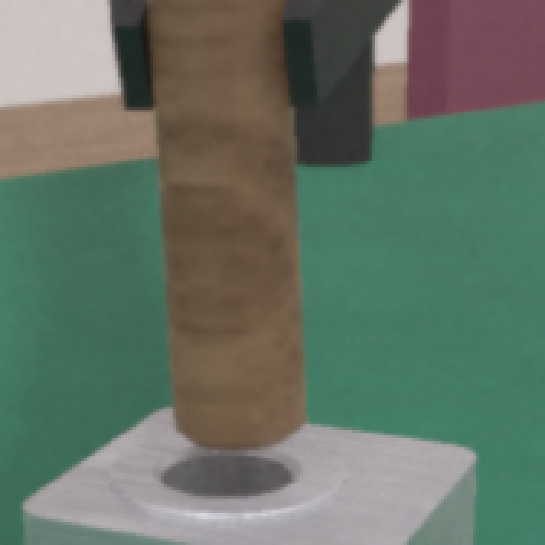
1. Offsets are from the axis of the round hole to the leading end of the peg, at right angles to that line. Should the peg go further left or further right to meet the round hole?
left
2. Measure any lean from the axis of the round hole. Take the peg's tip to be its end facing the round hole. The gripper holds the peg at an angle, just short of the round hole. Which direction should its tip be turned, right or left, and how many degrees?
Left, 3 degrees
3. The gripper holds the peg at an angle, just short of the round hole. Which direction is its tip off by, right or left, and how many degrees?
Right, 3 degrees
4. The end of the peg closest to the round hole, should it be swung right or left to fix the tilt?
It should be swung left.
